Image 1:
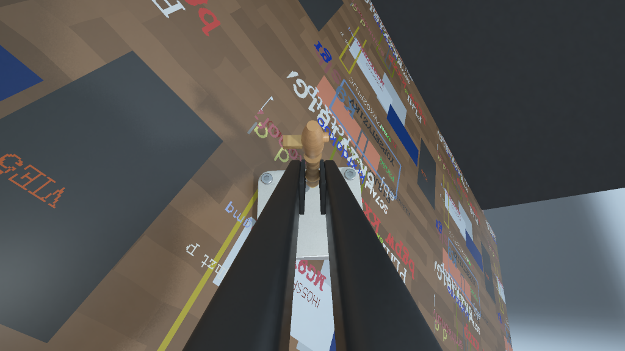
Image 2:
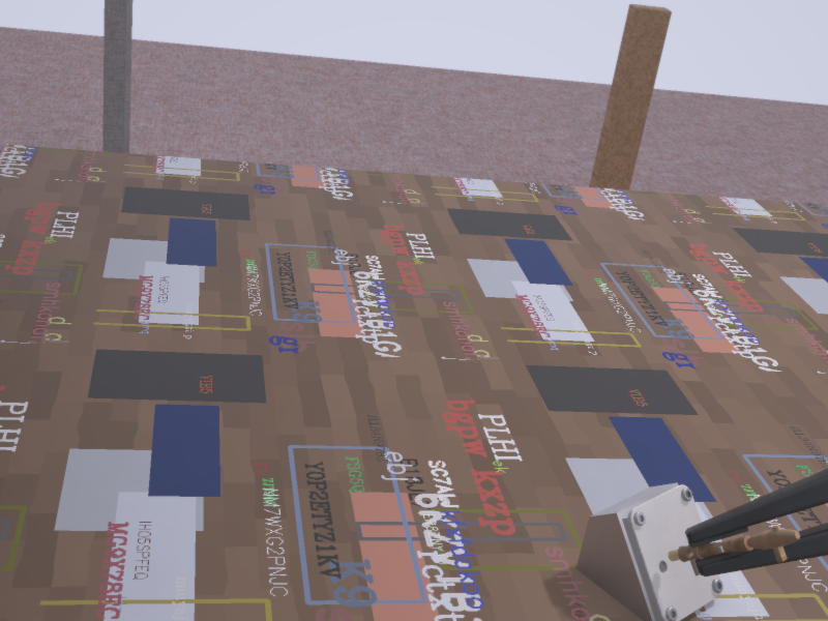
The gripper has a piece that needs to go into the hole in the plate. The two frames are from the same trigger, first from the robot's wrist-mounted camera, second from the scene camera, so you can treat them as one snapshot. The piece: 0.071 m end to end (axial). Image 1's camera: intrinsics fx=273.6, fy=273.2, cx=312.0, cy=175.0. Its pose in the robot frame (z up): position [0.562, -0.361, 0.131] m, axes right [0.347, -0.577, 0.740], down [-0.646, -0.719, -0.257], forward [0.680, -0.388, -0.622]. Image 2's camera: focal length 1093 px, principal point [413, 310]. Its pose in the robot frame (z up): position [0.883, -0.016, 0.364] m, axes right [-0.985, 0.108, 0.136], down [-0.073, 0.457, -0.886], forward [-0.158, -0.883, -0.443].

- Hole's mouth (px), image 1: [304, 187]
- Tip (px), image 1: [312, 183]
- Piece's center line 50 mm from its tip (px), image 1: [312, 150]
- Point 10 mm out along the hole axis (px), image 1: [303, 181]
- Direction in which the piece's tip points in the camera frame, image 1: [0.00, 0.28, 0.96]
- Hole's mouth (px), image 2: [663, 566]
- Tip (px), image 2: [671, 556]
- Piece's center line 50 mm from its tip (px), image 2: [756, 541]
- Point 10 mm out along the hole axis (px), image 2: [678, 565]
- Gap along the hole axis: 7.1 mm
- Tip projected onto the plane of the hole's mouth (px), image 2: [660, 557]
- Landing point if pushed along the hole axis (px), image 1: [313, 187]
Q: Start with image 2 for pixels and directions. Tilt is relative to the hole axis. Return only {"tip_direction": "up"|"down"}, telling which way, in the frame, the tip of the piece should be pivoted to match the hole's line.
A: {"tip_direction": "up"}
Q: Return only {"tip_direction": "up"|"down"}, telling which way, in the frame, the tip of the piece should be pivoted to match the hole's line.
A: {"tip_direction": "up"}
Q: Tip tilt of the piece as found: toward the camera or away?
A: As found, the tip is tilted 3° toward the camera.
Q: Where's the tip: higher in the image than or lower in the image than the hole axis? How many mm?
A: Higher, 4.9 mm
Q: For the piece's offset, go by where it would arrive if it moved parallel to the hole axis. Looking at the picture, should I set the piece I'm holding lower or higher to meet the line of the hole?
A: lower
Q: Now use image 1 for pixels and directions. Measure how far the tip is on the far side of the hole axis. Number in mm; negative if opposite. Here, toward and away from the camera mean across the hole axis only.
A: -1.0
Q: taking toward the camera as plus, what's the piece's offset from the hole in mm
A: +1.0 mm
